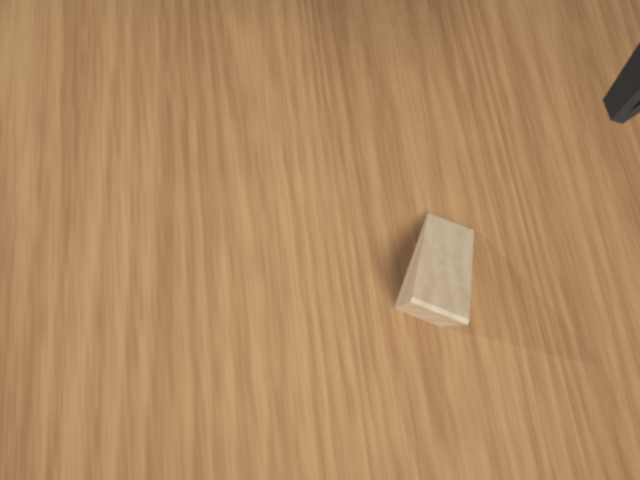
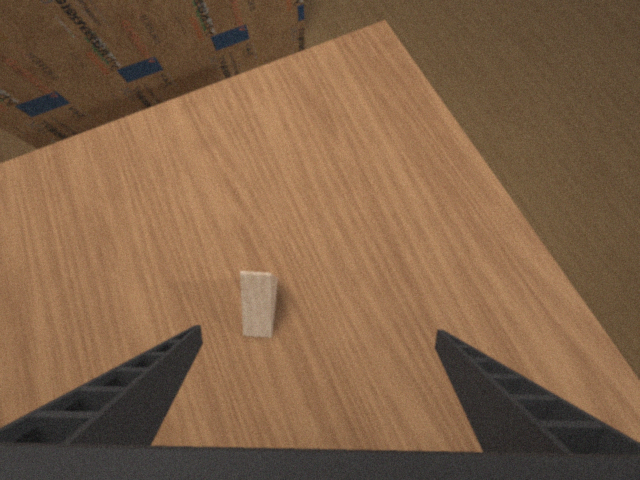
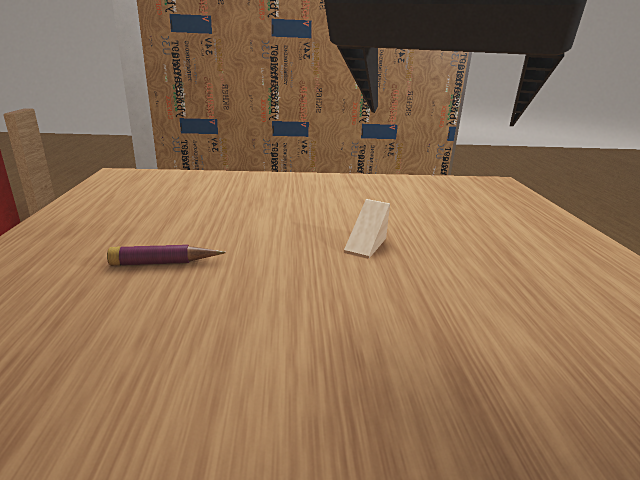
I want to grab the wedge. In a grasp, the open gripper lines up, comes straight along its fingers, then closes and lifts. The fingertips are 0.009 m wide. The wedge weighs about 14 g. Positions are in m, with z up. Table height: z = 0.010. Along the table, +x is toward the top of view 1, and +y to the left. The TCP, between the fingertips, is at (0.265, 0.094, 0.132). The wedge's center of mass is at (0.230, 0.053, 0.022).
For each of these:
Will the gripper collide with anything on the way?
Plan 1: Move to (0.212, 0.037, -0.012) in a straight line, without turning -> Yes
